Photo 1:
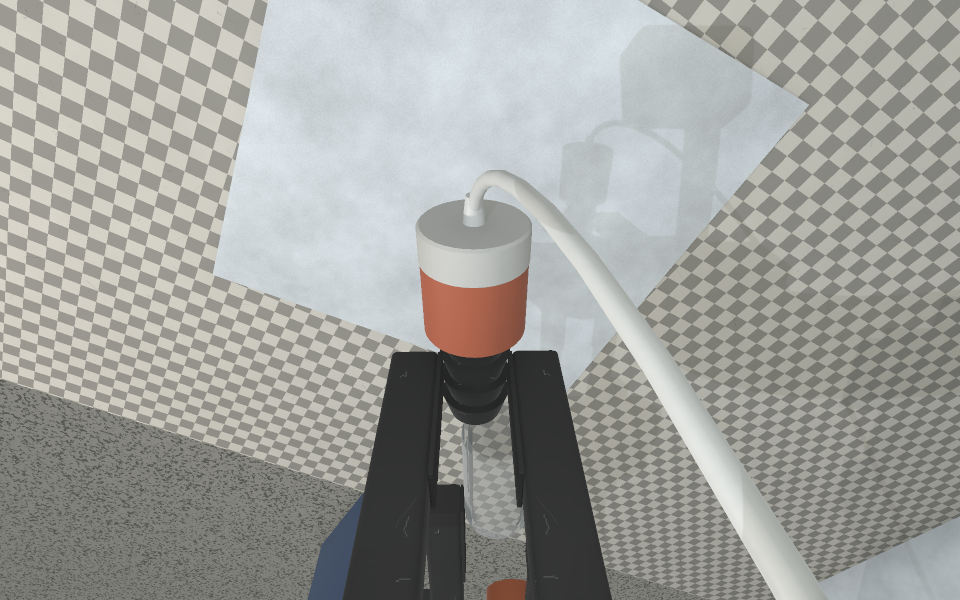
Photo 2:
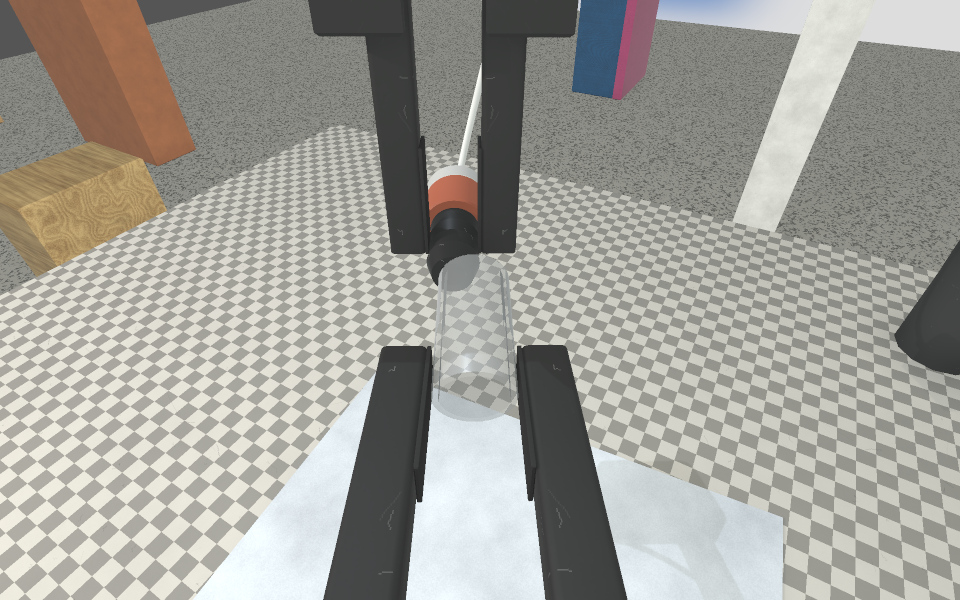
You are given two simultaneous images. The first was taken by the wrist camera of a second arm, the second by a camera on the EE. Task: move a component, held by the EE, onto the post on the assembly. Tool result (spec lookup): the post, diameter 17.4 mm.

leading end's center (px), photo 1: (500, 431)
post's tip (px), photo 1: (475, 405)
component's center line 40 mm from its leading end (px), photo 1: (497, 503)
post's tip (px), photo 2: (452, 274)
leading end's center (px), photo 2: (473, 280)
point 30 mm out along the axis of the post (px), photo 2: (449, 340)
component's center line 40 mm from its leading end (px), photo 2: (474, 391)
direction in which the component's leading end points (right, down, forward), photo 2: [-0.02, -0.70, 0.72]
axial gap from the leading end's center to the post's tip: 7 mm
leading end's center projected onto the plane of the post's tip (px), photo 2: (473, 266)
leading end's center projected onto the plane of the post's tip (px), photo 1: (500, 413)

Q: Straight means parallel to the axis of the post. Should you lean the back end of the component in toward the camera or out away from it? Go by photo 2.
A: toward

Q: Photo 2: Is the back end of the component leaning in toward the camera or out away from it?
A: away

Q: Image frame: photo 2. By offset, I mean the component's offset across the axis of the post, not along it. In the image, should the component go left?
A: Yes

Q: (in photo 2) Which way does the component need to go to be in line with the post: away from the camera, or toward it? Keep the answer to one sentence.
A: It needs to go away from the camera.
